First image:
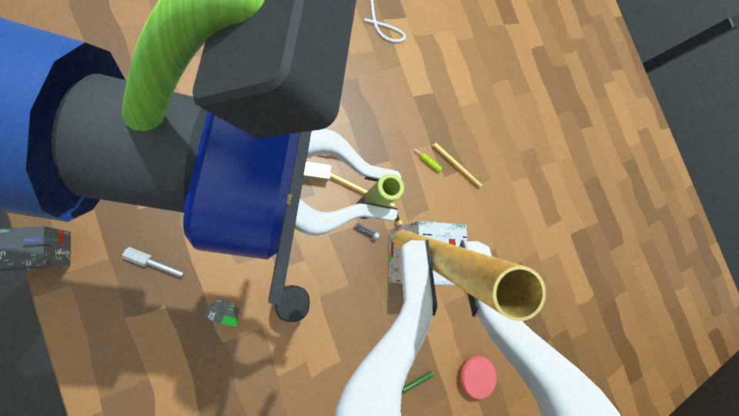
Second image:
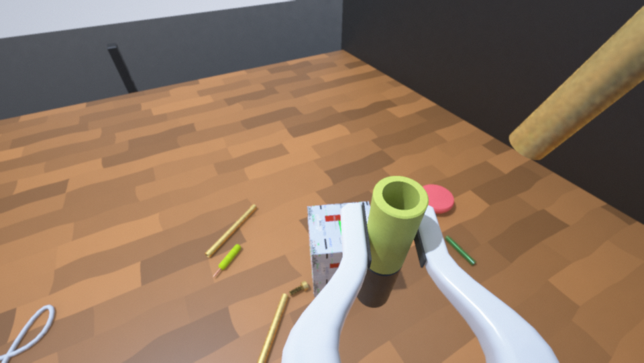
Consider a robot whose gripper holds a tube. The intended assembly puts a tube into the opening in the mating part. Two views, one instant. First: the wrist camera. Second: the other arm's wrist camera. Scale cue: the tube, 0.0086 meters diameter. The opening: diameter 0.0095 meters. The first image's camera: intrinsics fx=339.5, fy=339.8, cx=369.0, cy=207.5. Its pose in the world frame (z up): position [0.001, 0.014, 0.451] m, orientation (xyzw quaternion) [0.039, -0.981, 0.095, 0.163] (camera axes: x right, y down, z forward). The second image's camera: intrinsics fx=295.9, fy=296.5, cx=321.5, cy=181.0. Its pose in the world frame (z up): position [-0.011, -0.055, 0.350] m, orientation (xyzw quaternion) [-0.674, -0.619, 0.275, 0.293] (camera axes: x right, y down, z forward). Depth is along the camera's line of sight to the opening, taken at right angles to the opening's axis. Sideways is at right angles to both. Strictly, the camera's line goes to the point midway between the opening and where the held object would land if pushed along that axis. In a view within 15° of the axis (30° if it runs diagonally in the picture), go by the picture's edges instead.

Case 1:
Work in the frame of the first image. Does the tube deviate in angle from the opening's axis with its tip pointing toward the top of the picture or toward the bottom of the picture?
up
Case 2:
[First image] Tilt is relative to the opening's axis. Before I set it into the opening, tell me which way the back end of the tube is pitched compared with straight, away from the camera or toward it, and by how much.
Toward the camera by 13°
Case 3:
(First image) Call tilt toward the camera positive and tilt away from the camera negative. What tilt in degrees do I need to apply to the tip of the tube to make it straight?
+13°
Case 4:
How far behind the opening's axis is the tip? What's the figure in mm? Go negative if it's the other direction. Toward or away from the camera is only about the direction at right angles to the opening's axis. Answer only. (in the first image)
-13.4
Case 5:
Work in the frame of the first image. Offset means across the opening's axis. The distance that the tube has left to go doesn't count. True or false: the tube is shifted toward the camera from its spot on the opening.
True
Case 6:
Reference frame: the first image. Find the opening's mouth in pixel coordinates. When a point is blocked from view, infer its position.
(391, 186)
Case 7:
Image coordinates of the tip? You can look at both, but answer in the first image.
(402, 239)
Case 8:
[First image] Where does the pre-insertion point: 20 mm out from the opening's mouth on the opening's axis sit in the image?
(404, 175)
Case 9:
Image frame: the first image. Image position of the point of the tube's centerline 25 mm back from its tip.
(413, 244)
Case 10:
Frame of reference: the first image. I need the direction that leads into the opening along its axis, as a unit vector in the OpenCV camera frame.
[-0.24, 0.19, 0.95]
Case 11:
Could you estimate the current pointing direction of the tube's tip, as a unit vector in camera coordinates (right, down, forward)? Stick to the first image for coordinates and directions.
[-0.08, 0.01, 1.00]
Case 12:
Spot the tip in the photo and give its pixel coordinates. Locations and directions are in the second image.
(526, 145)
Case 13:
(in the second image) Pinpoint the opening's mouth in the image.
(400, 195)
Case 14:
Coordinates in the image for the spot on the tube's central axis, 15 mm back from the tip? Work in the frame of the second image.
(585, 94)
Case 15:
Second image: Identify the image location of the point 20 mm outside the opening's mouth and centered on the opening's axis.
(419, 132)
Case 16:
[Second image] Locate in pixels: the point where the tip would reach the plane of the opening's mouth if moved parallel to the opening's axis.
(502, 180)
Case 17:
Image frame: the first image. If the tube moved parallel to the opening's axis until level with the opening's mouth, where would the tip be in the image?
(394, 241)
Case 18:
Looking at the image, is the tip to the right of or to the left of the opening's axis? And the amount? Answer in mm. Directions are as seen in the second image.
20.4 mm right
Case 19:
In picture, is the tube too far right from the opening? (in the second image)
Yes
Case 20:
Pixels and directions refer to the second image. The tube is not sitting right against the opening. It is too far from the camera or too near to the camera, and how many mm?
Too far from the camera, by 19.3 mm.
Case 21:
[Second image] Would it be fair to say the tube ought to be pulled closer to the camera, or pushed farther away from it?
pulled
